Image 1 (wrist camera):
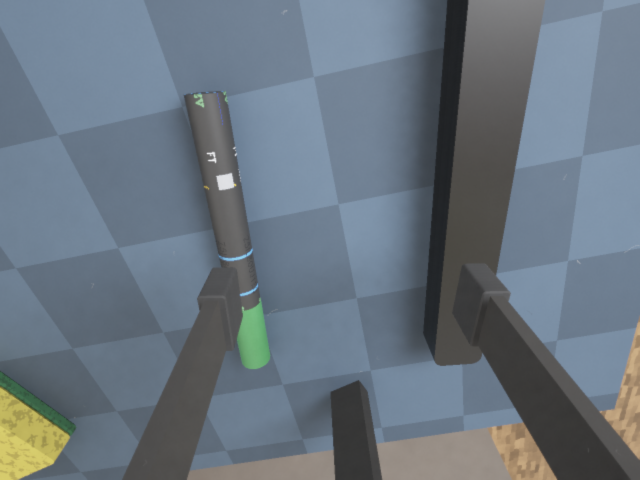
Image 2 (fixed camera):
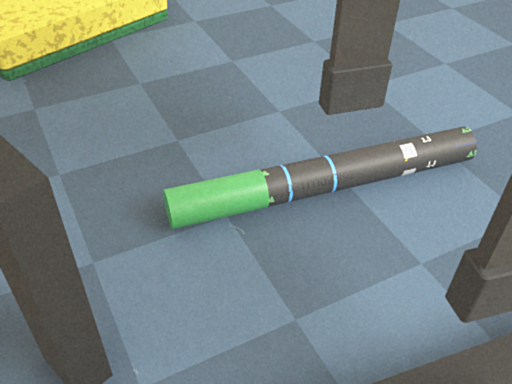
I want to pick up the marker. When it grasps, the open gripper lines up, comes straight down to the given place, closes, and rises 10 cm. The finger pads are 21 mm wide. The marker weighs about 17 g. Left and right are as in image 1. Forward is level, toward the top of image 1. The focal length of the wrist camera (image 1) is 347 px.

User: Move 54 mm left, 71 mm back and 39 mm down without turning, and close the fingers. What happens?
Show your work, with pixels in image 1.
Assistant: Open fingertips: (170, 356) and (315, 354)
Their height above the table: 8 mm
Way in: clear.
The fingers overlap it by 8 mm from their tips.
Width at the pads: 16 mm
Once gripped, the pads press on it about 5° from head-on.
Weight: about 17 g
Center of mass: (235, 251), 65 mm horizontally from the middle of where it's gripped
The pads can hold that.
Answer: It's held firmly, and lifts cleanly.

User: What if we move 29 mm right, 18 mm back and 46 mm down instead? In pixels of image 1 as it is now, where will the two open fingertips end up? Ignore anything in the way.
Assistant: (317, 269) and (473, 267)

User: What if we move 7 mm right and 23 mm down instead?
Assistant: (265, 262) and (452, 260)

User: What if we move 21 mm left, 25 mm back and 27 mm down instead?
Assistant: (213, 302) and (384, 300)

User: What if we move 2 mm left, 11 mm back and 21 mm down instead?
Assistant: (247, 286) and (431, 283)

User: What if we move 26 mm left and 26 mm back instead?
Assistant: (183, 346) and (382, 342)

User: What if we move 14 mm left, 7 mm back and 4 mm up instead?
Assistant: (204, 315) and (421, 311)

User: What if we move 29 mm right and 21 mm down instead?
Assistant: (316, 264) and (505, 261)
